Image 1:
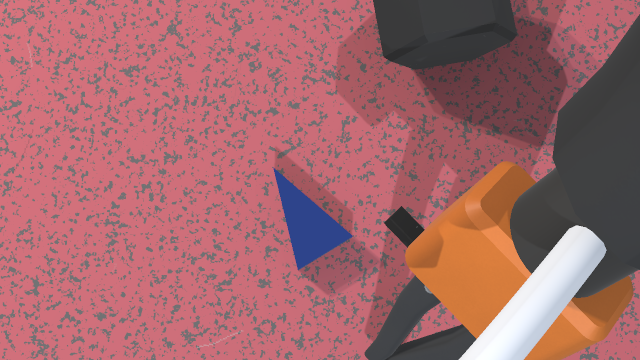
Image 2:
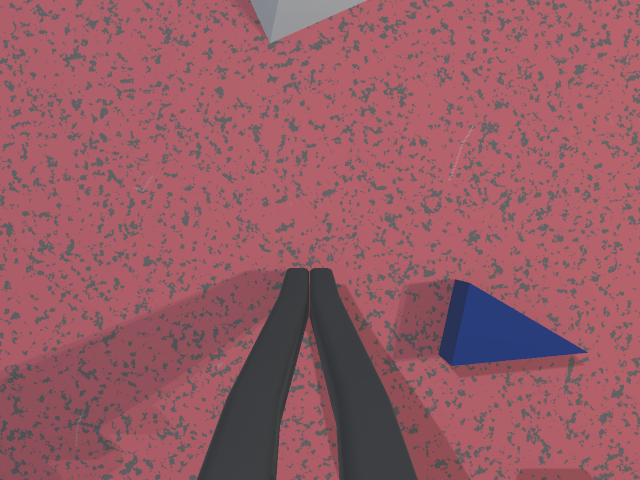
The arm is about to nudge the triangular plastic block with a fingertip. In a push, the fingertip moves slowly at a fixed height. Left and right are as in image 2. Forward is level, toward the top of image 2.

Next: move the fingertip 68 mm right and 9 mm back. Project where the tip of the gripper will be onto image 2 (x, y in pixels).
(479, 302)

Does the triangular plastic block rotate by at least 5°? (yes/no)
yes

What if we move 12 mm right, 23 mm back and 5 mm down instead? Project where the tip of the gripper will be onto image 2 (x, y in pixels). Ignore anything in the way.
(339, 336)
